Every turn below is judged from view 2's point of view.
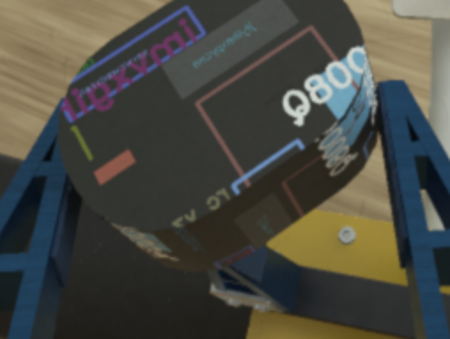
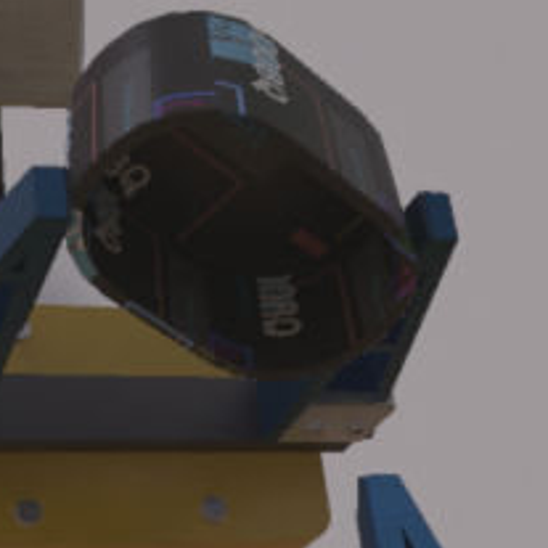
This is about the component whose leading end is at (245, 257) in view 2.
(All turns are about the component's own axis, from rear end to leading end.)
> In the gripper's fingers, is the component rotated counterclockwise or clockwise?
clockwise
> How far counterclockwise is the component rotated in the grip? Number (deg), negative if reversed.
-29.7
